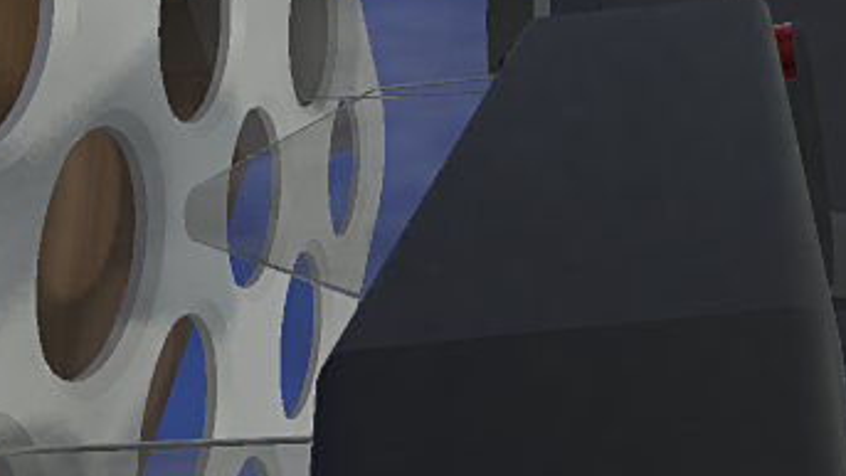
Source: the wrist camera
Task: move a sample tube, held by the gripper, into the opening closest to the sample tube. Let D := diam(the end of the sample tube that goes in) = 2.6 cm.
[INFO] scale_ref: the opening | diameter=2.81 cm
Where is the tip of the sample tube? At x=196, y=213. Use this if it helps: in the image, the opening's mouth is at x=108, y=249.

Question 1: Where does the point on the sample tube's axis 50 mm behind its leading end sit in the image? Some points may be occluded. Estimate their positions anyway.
x=597, y=172
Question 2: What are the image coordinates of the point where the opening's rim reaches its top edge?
x=121, y=125
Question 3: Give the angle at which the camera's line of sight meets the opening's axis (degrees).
66 degrees
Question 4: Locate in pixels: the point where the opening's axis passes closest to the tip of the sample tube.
x=170, y=247
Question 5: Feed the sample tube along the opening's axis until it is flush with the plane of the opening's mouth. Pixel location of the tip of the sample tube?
x=138, y=215
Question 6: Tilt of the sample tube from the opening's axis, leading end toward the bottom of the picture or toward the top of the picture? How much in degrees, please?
down, 4 degrees
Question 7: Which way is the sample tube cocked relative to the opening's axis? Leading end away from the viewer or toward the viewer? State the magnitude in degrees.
away, 4 degrees
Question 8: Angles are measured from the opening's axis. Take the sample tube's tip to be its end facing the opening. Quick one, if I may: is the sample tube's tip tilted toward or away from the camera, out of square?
Away
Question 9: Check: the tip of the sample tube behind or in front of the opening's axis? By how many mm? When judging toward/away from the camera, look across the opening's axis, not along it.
behind, 7.1 mm
